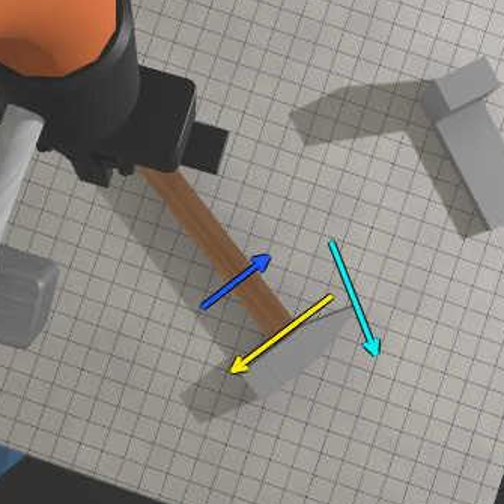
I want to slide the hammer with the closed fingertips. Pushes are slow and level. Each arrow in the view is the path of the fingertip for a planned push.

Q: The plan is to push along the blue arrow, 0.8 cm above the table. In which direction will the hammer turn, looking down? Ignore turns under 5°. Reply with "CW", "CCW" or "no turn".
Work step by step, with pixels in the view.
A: The push goes from (203, 306) to (267, 257).
In the view, it goes mostly right.
The center of mass is at (283, 338).
The push's line passes above the center of mass.
Pushing right, above the center of mass, turns it clockwise.
Answer: CW
